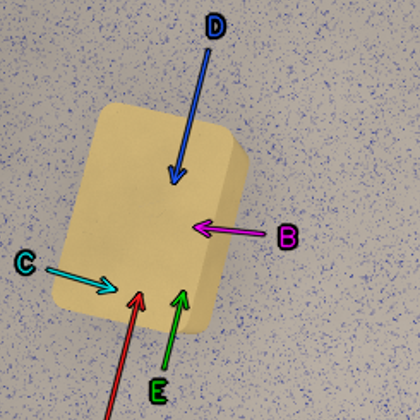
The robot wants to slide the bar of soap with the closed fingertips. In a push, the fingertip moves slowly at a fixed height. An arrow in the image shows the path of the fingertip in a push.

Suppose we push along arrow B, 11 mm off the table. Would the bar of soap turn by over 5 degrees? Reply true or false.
false

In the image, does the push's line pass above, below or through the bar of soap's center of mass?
Through it

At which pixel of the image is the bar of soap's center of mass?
(157, 223)

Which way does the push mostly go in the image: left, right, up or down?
left

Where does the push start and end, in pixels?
From (263, 234) to (195, 227)
